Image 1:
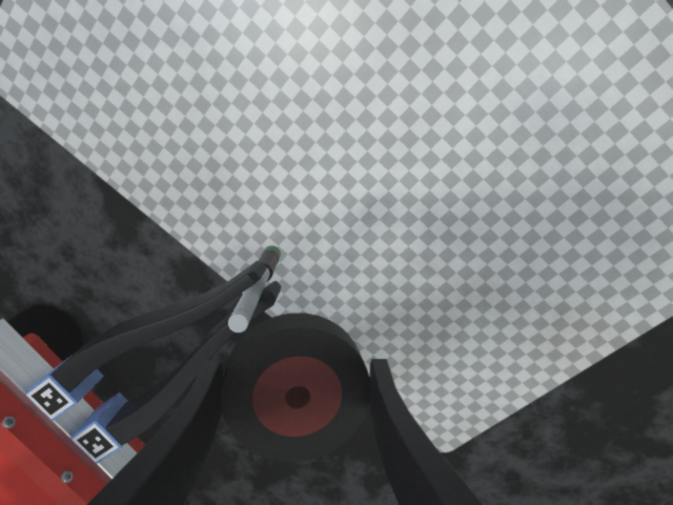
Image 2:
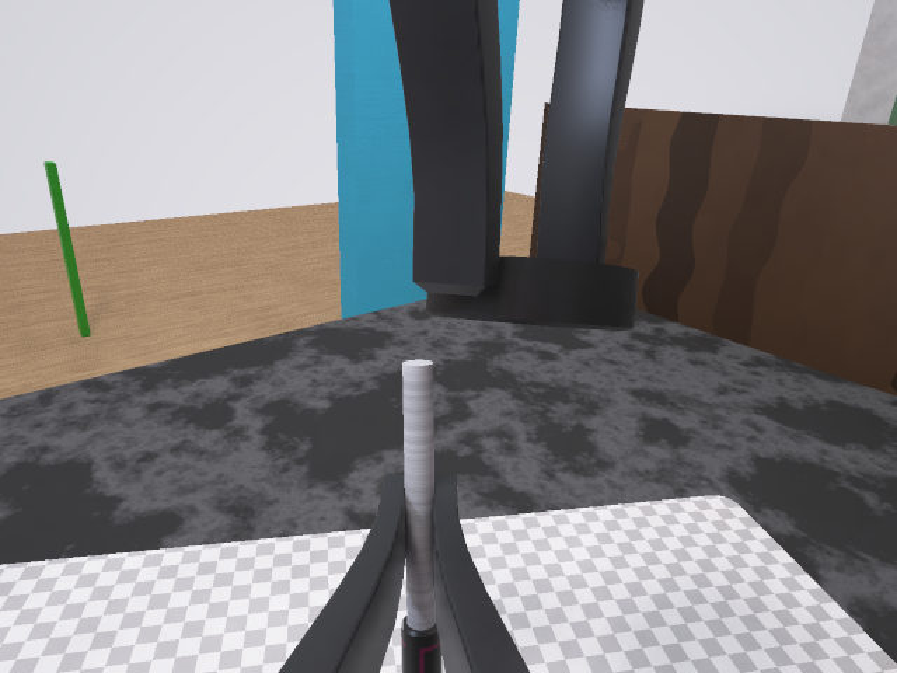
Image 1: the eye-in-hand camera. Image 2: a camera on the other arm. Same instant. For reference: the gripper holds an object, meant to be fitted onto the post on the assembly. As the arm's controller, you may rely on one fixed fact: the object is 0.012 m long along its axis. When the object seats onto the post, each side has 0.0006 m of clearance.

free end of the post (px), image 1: (237, 323)
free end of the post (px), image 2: (417, 362)
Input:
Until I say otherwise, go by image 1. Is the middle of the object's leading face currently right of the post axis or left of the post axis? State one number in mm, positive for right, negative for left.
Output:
23
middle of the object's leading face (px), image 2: (527, 322)
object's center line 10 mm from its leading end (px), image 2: (530, 276)
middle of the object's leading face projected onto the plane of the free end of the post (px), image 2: (526, 356)
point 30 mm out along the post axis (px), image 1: (216, 367)
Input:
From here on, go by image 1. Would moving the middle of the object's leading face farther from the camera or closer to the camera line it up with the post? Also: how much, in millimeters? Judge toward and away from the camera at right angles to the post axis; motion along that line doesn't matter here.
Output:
9 mm closer
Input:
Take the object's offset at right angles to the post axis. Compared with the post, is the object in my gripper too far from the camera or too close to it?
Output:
It's too far from the camera.
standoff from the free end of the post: 8 mm
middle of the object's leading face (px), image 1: (295, 376)
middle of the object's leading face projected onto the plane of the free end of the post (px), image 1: (296, 365)
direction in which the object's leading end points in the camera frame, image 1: [-0.15, -0.24, 0.96]
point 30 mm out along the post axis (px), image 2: (415, 217)
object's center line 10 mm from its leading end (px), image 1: (297, 393)
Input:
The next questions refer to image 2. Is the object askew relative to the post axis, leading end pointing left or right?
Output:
left
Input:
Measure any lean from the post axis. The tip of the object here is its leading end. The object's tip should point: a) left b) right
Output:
b
